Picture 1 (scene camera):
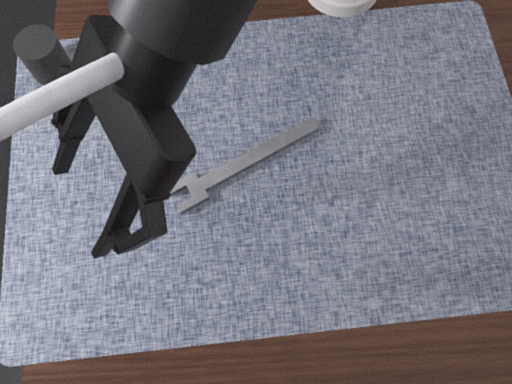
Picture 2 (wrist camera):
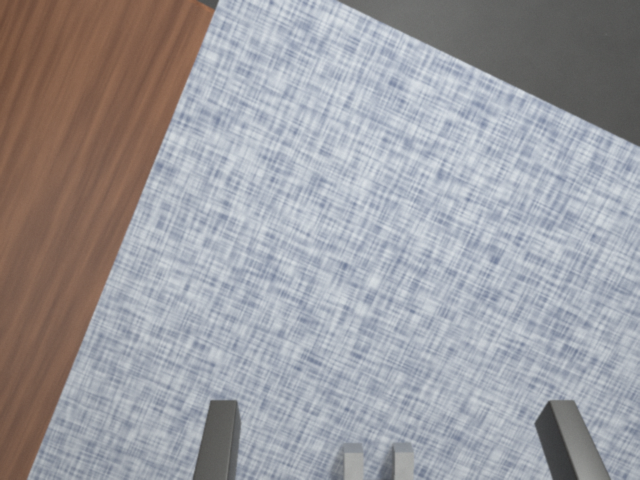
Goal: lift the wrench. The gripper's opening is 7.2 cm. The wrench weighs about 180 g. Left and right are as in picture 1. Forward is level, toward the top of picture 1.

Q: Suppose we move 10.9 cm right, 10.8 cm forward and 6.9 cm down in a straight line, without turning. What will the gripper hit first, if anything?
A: Nothing
